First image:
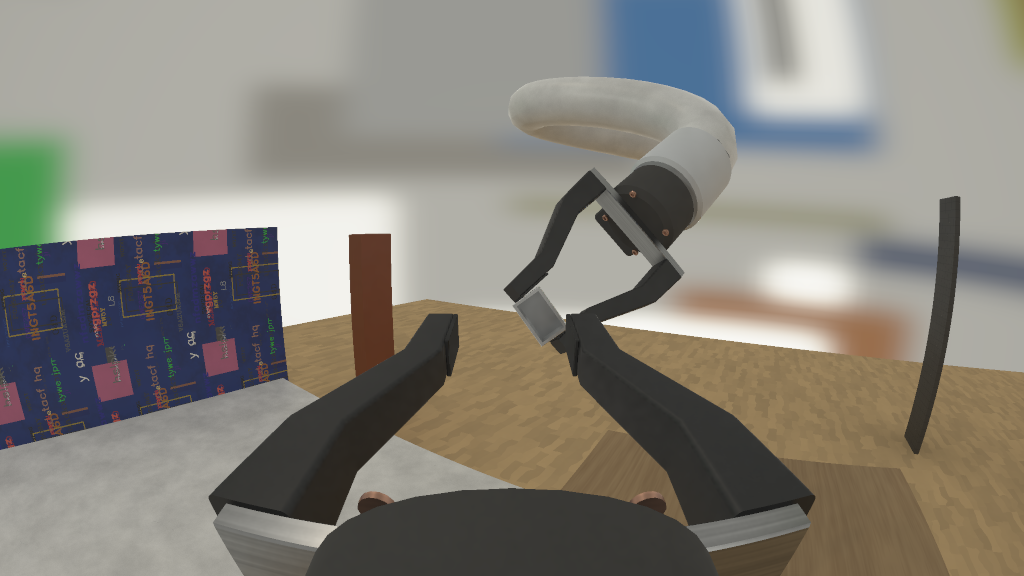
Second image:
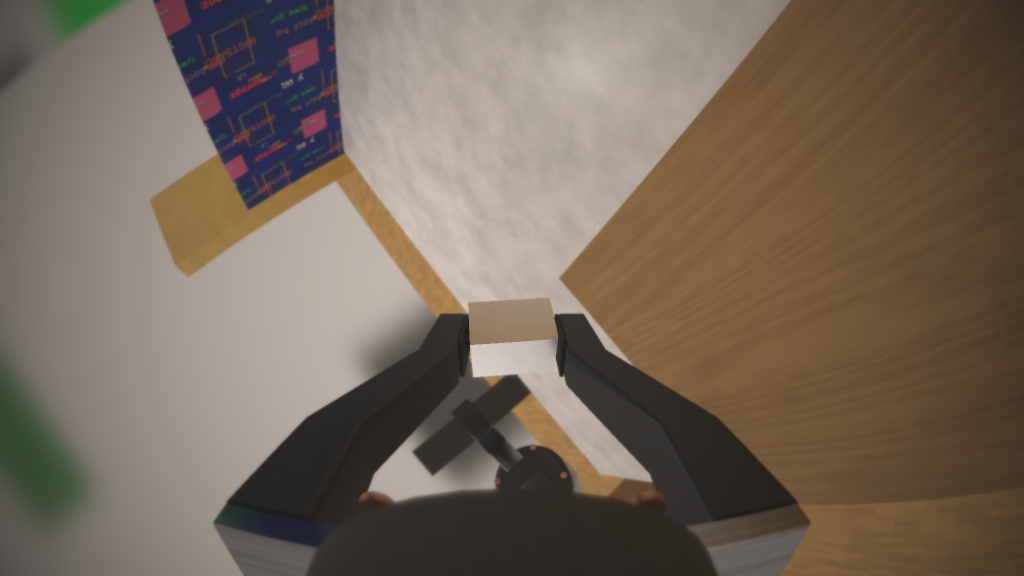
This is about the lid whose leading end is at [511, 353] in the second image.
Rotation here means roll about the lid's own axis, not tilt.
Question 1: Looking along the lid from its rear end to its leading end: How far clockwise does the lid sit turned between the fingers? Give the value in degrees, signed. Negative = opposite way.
-6

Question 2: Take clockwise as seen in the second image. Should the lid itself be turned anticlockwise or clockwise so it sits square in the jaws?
clockwise

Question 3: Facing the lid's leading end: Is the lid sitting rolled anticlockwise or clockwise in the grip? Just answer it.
clockwise

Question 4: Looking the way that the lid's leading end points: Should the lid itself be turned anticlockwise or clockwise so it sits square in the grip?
clockwise
